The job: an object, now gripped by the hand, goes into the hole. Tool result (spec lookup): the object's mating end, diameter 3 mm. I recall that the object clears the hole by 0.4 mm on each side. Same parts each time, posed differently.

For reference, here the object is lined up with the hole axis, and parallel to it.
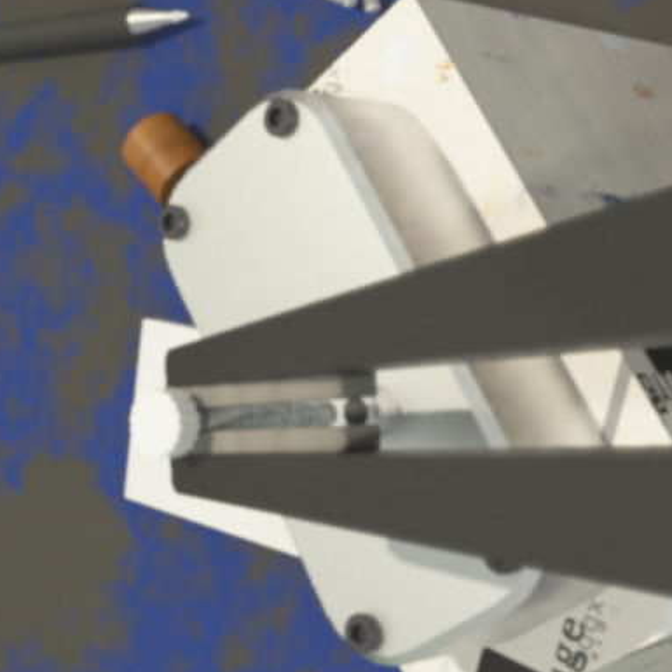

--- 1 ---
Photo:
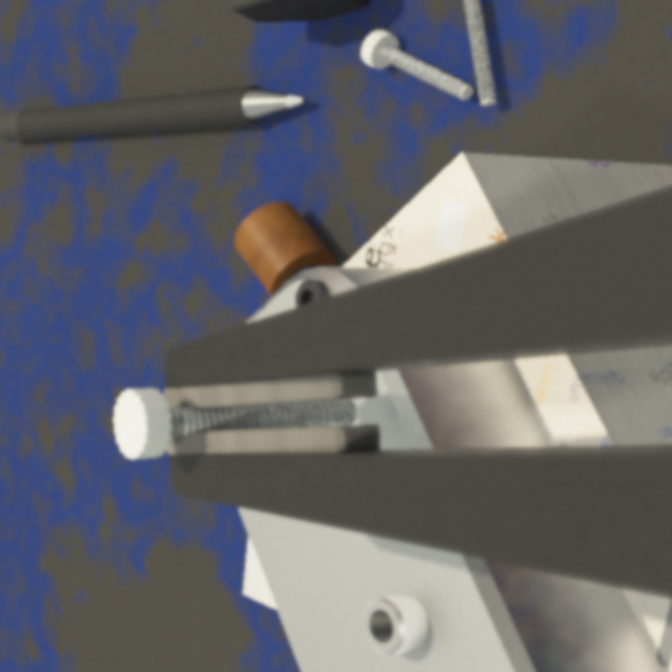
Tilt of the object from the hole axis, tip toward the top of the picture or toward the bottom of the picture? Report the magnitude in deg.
0°

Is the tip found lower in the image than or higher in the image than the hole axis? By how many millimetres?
higher, 23.7 mm

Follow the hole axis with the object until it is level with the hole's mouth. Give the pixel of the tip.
(352, 411)

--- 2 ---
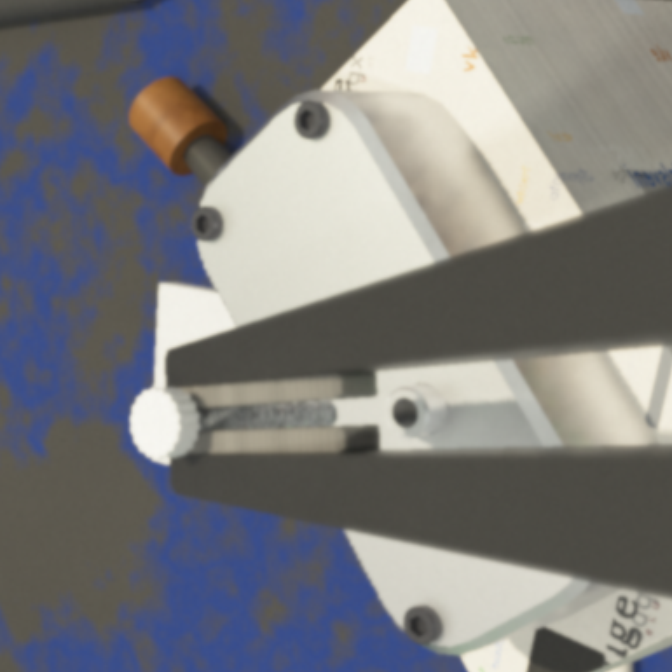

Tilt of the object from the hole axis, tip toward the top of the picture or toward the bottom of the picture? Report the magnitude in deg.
down, 5°

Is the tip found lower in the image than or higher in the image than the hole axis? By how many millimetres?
higher, 1.5 mm

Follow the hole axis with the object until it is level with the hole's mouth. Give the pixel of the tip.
(392, 402)

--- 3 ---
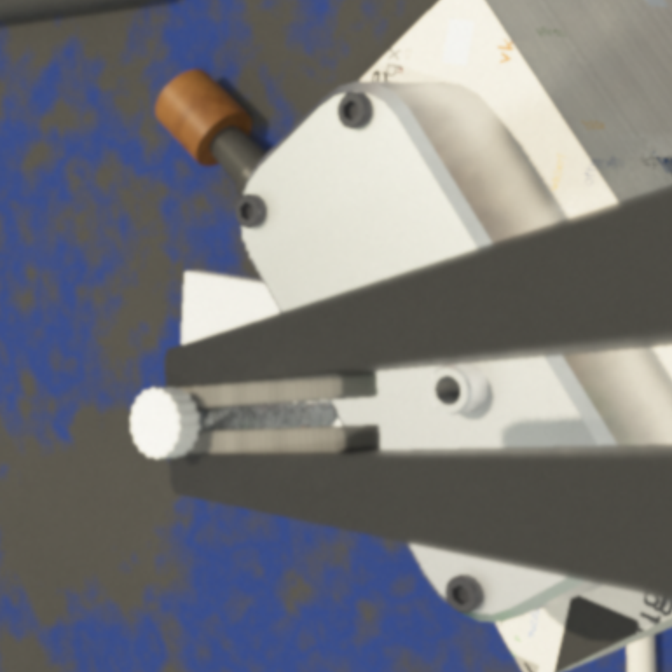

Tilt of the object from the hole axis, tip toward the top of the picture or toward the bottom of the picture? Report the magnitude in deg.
down, 5°

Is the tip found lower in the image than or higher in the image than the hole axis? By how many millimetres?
0.0 mm

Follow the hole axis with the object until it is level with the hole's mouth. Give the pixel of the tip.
(448, 390)

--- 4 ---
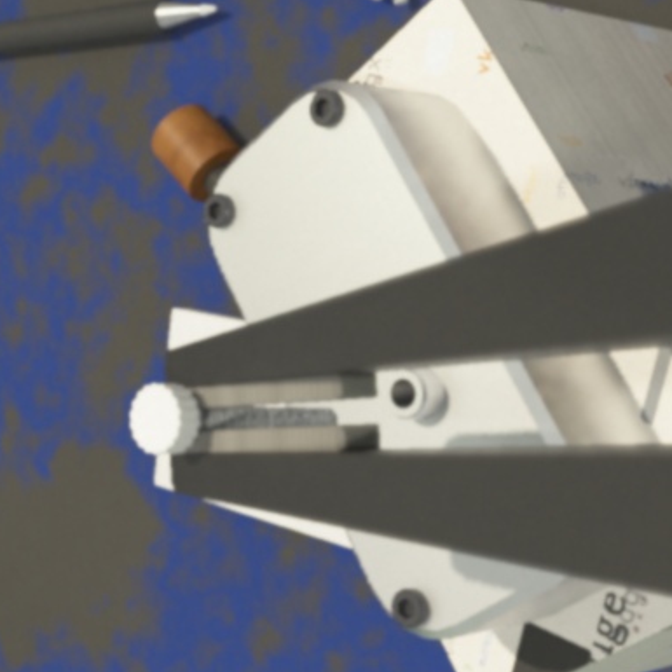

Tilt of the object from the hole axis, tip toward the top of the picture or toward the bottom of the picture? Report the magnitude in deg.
down, 3°

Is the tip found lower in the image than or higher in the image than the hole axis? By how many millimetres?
lower, 2.6 mm

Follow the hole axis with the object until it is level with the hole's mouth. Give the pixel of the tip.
(404, 415)

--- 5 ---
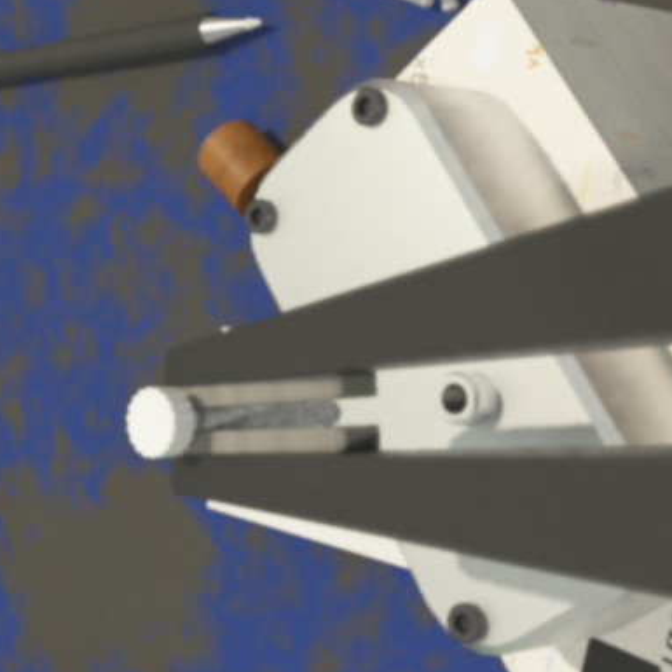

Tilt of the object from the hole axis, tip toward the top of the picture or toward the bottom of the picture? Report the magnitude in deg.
0°

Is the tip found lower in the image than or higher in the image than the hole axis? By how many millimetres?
lower, 0.9 mm

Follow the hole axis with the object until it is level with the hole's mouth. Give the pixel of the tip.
(408, 408)

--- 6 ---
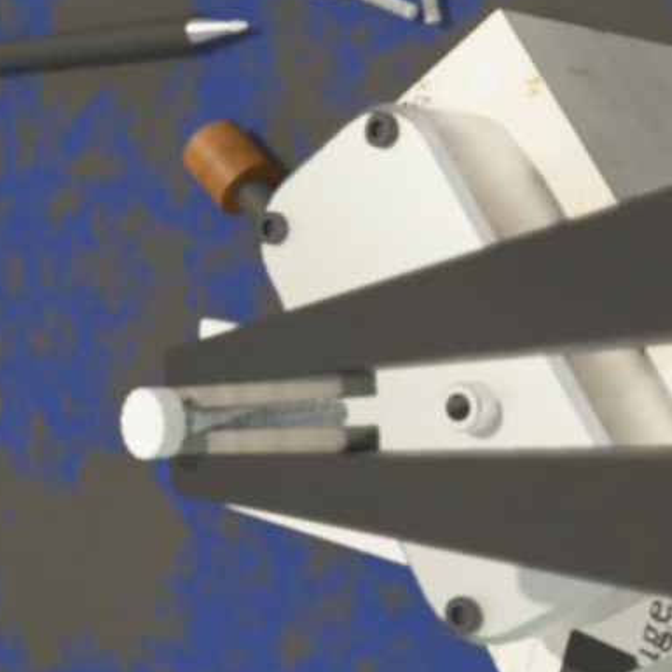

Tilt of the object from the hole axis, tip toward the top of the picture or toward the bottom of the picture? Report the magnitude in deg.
0°

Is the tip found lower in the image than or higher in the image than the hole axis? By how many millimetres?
higher, 0.1 mm

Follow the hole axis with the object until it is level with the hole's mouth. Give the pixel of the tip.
(472, 405)

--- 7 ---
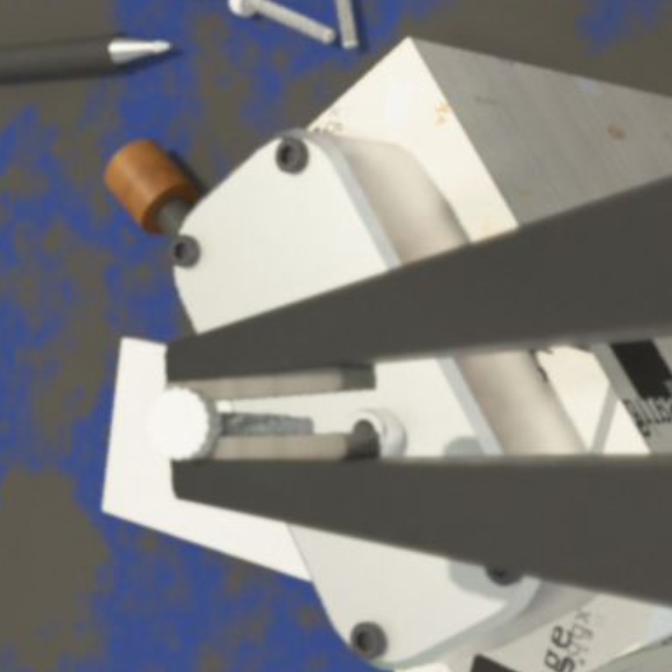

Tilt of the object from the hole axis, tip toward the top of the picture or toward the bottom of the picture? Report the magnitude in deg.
down, 2°

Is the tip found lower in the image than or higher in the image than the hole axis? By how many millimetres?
higher, 1.1 mm

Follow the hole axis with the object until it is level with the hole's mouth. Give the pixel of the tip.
(378, 423)
